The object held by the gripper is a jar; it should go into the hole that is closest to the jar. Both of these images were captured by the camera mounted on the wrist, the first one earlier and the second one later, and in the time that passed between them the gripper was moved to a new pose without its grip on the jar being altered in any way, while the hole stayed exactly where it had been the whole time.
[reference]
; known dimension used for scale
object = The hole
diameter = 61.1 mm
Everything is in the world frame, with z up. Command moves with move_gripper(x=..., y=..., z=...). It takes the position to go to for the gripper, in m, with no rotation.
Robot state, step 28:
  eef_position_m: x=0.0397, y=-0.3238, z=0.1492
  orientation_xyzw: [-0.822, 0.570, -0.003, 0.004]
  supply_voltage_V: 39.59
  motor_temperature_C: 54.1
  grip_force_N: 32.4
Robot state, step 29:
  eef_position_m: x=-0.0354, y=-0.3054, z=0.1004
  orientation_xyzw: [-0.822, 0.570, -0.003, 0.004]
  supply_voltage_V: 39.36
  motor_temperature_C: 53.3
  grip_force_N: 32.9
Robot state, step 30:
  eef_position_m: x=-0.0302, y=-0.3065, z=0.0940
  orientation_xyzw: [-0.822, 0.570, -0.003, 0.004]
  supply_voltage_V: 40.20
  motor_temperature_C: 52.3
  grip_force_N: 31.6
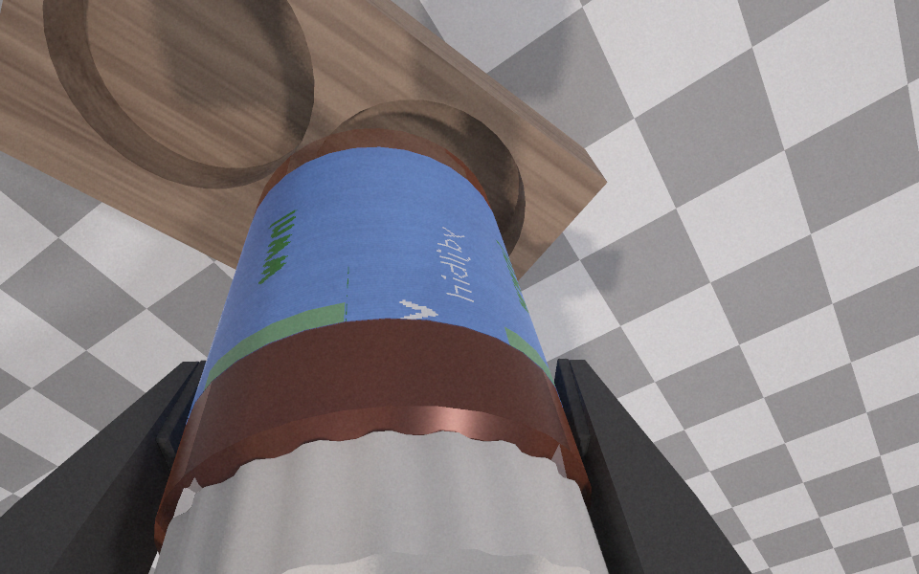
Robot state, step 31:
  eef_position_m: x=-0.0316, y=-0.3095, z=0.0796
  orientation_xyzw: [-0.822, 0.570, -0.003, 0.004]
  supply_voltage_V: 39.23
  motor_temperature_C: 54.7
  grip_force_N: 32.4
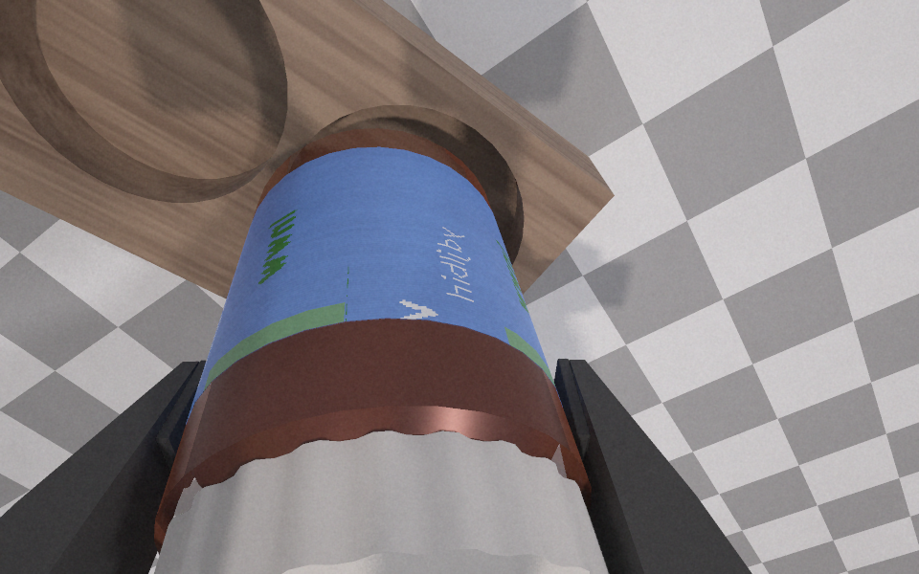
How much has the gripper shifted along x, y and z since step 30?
x=-0.0014, y=-0.0030, z=-0.0144

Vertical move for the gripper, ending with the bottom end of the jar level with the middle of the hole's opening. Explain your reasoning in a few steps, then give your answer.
Now at x=-0.0316, y=-0.3095, z=0.0796
Move by x=0.0000, y=0.0000, z=-0.0052
x: -0.0316 + 0.0000 = -0.0316
y: -0.3095 + 0.0000 = -0.3095
z: 0.0796 - 0.0052 = 0.0744
Final answer: move_gripper(x=-0.0316, y=-0.3095, z=0.0744)

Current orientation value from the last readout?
[-0.822, 0.570, -0.003, 0.004]

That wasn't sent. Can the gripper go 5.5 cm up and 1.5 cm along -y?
move_gripper(x=-0.0316, y=-0.3245, z=0.1346)
